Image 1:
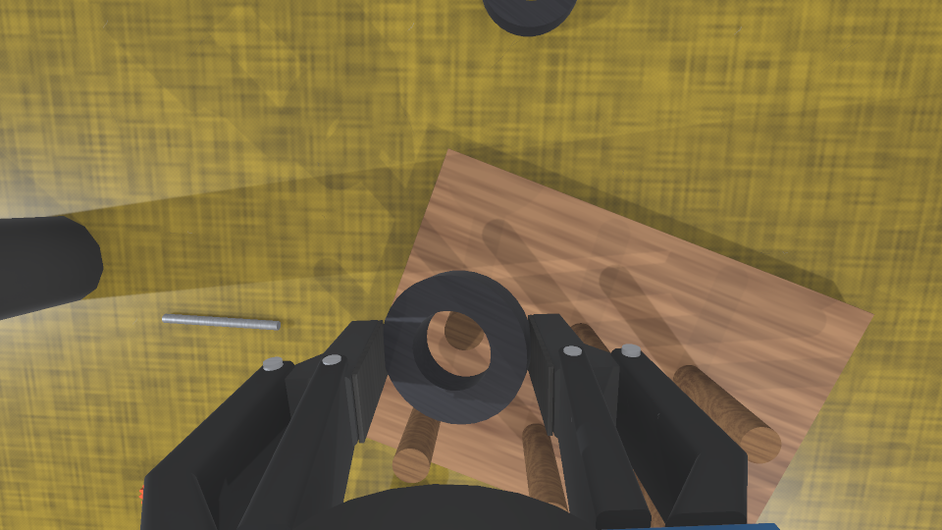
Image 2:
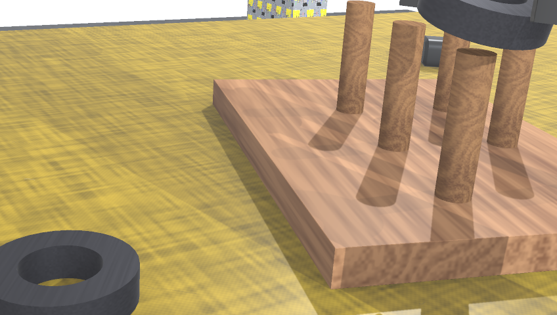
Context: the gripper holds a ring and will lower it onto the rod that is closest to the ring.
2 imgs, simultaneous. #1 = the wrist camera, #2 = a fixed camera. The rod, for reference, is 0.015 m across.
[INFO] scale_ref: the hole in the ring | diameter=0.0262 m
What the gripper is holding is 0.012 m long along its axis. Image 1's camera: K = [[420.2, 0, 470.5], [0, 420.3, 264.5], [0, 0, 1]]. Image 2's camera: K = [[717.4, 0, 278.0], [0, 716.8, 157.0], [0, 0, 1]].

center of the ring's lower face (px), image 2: (480, 22)

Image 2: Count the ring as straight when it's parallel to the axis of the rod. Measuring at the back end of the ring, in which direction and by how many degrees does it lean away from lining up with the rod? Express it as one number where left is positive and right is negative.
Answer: -9°
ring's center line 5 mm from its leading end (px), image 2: (485, 9)
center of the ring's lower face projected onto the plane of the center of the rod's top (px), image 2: (476, 52)
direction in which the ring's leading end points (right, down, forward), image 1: [0.27, -0.12, 0.95]
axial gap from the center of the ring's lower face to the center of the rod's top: 11.2 mm
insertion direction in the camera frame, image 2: [-0.07, 0.94, 0.35]

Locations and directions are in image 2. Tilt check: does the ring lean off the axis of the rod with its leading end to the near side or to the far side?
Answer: far side

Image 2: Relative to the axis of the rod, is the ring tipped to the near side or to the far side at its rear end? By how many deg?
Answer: near side, 9°
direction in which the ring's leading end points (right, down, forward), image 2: [-0.17, 0.84, 0.52]
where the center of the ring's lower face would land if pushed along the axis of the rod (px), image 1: (464, 330)
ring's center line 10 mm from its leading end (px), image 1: (453, 348)
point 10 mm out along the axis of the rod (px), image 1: (462, 340)
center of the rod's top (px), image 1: (464, 331)
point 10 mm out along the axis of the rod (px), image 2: (481, 25)
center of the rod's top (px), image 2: (476, 51)
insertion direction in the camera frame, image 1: [0.05, -0.15, 0.99]
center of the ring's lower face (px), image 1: (462, 339)
